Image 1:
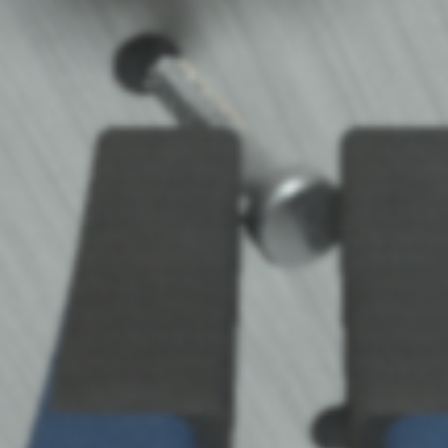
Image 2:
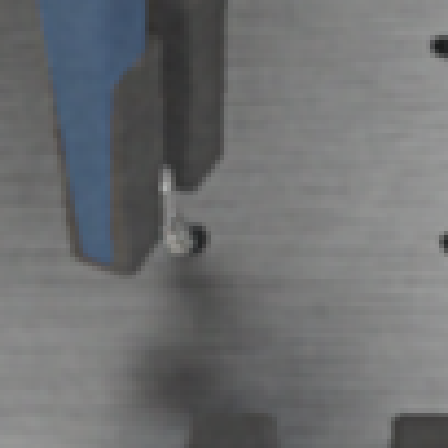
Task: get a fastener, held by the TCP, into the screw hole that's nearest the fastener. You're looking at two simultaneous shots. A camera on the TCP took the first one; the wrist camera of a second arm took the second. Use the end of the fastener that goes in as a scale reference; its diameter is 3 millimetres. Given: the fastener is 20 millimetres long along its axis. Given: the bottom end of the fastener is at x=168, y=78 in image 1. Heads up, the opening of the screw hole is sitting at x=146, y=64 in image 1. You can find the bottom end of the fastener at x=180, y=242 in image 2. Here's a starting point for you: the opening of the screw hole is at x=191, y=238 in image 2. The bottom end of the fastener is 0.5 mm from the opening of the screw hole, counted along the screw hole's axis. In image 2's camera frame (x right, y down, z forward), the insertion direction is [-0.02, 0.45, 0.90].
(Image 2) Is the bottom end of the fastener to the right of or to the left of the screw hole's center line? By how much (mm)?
1.4 mm left
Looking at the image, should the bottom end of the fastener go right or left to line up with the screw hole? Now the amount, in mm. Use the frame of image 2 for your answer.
1.4 mm right
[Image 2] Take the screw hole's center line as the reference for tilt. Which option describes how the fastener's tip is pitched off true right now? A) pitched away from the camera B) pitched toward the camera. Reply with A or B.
A
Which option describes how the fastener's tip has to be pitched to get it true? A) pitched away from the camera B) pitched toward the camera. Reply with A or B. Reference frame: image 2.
B
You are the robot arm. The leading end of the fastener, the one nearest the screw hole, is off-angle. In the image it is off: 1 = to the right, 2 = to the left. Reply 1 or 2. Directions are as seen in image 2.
1
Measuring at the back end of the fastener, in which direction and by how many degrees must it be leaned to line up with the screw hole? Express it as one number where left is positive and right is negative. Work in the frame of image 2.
-7.9°
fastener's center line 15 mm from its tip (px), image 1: x=266, y=184
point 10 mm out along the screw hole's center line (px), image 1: x=166, y=140
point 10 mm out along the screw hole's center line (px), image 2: x=184, y=190
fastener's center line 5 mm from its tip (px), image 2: x=172, y=227
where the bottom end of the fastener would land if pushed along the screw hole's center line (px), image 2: x=181, y=244
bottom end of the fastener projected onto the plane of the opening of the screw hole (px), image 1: x=167, y=75
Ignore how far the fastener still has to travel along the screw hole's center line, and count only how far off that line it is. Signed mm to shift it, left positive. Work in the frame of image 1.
1.1 mm
